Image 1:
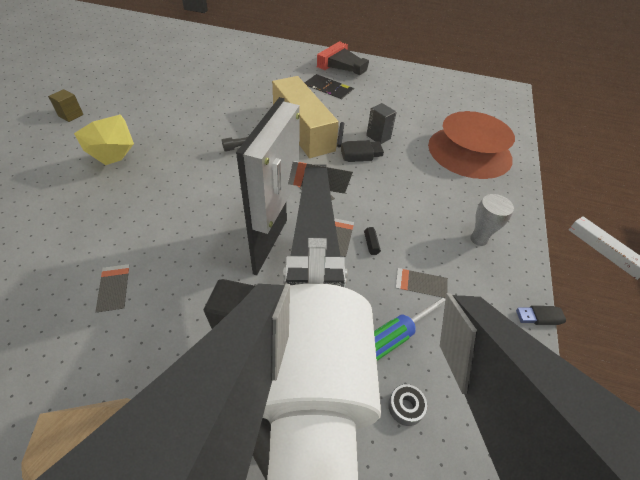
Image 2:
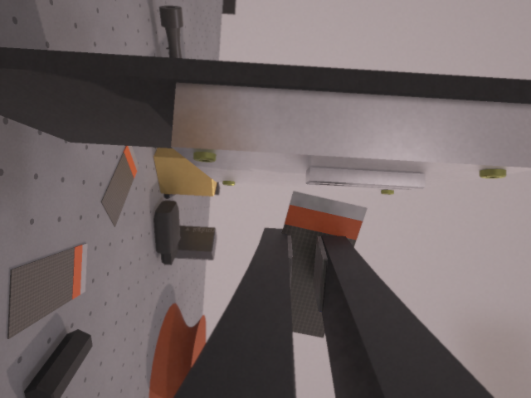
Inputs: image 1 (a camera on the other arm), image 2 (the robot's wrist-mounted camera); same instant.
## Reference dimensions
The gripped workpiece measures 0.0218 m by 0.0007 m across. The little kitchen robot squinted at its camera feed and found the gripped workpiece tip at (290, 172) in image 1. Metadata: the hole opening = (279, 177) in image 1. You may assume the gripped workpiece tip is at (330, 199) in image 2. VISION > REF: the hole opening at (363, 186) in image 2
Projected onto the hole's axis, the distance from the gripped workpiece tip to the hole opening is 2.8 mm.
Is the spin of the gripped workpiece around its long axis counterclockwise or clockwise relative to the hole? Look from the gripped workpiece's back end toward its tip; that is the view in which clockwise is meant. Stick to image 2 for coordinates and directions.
clockwise
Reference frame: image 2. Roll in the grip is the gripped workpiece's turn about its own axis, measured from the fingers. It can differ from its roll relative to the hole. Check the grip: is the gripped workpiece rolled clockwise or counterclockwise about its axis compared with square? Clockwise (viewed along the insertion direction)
clockwise
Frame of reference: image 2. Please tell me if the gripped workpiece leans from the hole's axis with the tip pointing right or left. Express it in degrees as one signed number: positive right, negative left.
+15
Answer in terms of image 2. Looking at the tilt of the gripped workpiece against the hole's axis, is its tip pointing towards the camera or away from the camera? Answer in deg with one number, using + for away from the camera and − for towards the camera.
-16
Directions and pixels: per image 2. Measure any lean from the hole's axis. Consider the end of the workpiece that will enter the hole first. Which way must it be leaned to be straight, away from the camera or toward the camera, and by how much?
Away from the camera, 16°
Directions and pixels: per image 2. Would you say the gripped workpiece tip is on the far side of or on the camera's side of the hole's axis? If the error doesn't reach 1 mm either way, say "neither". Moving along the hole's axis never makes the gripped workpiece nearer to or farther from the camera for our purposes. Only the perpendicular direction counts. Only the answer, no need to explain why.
far side
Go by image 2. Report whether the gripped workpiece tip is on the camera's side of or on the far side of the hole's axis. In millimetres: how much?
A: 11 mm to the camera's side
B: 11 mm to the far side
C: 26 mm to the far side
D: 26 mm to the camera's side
B
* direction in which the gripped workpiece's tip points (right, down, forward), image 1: [-0.97, -0.14, -0.18]
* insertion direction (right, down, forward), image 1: [-0.95, -0.27, 0.17]
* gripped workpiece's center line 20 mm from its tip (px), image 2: (311, 262)
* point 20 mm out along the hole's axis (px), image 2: (360, 269)
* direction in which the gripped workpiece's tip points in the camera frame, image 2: [0.23, -0.94, -0.24]
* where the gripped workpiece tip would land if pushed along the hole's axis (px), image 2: (330, 189)
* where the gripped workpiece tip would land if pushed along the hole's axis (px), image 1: (286, 171)
